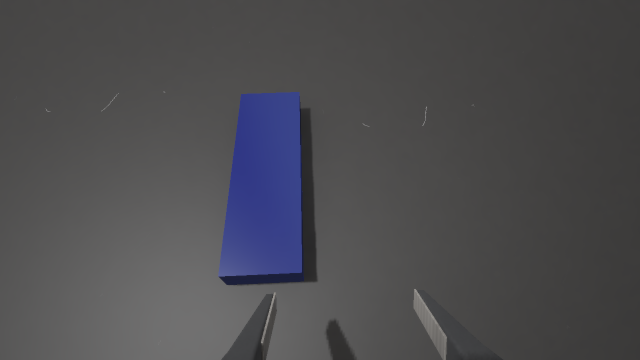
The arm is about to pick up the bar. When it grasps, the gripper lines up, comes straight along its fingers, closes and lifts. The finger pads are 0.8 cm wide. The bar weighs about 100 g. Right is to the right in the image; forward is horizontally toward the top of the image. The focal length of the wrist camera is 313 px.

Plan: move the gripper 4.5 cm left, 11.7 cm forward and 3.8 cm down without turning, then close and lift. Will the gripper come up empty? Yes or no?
No

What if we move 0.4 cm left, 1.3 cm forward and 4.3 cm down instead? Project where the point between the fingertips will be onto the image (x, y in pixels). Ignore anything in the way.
(332, 290)

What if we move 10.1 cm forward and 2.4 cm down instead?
(335, 139)

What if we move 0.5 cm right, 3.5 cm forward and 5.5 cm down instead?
(344, 256)
